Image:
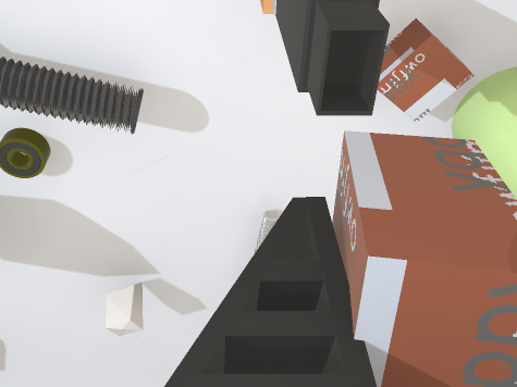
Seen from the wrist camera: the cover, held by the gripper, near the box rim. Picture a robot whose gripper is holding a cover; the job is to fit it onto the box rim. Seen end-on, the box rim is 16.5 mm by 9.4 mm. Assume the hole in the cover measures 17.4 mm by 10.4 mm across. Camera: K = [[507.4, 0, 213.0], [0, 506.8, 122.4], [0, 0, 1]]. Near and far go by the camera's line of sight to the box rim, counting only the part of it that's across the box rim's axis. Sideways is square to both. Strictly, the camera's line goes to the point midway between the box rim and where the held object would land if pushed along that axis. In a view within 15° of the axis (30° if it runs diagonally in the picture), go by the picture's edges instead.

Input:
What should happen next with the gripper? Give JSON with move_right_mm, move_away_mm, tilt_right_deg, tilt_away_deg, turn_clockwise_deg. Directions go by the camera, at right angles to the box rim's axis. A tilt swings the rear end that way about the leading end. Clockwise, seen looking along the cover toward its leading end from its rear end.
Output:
{"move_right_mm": 3.0, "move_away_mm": -4.3, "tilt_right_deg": 4, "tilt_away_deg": 11, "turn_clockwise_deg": 0}
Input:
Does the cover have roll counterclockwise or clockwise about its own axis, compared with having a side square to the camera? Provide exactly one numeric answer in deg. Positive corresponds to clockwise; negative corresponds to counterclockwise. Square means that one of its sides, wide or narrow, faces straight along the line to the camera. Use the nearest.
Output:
22
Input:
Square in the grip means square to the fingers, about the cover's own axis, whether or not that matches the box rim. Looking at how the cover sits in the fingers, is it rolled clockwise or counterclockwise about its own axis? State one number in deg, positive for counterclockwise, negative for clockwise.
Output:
-1
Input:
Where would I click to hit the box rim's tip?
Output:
(351, 72)
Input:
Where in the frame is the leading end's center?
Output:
(392, 212)
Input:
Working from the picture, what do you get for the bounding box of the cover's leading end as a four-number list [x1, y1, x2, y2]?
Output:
[325, 129, 473, 286]
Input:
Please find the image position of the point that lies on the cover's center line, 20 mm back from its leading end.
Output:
(431, 343)
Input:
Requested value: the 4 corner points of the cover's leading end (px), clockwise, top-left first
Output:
(343, 129), (473, 138), (436, 286), (325, 274)
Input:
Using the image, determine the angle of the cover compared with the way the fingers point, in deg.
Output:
21 degrees
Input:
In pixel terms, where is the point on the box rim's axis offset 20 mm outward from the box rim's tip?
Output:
(387, 142)
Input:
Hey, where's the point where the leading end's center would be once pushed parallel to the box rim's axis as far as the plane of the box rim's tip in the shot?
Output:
(343, 100)
